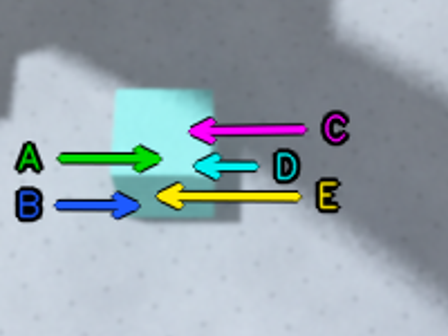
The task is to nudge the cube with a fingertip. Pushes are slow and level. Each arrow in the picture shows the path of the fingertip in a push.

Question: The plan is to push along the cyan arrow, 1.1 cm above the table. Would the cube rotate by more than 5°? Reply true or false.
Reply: false
